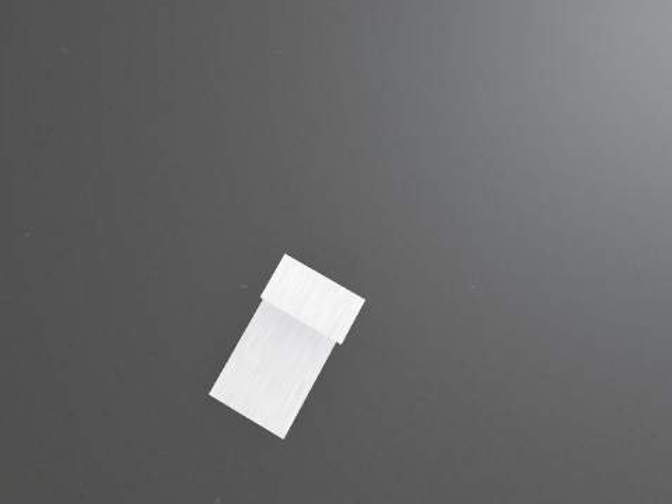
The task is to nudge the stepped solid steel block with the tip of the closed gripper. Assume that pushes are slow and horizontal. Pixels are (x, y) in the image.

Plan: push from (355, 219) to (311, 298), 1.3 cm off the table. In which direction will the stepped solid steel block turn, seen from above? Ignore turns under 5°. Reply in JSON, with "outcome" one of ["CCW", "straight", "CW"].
{"outcome": "straight"}
